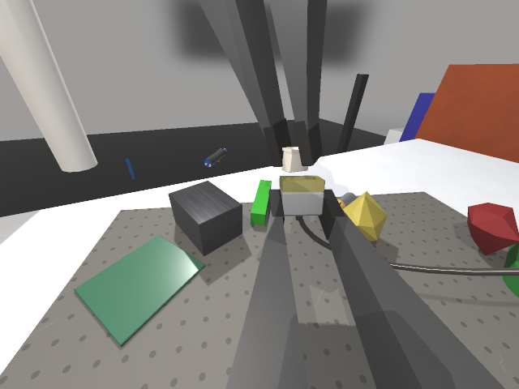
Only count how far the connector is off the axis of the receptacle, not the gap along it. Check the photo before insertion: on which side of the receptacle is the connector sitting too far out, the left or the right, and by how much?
The left, 4.5 mm
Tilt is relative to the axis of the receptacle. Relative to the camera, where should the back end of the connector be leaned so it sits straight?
Away from the camera
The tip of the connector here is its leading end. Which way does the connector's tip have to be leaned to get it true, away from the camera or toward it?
Toward
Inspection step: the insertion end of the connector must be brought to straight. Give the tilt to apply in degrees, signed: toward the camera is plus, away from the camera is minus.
4°
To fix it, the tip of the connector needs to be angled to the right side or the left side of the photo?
It needs to be angled to the right side.
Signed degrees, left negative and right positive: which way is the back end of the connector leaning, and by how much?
+5°
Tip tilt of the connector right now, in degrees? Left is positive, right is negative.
+5°
